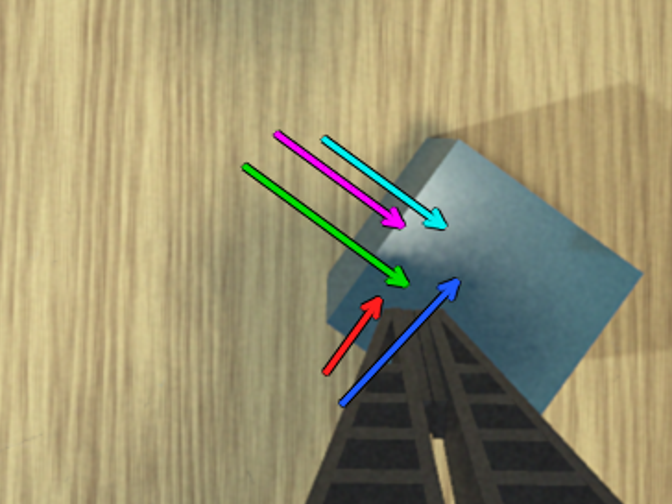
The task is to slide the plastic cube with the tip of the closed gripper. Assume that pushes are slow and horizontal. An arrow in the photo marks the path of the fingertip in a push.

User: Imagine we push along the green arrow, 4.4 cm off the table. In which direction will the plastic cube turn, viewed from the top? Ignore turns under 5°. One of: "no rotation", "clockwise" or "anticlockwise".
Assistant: anticlockwise
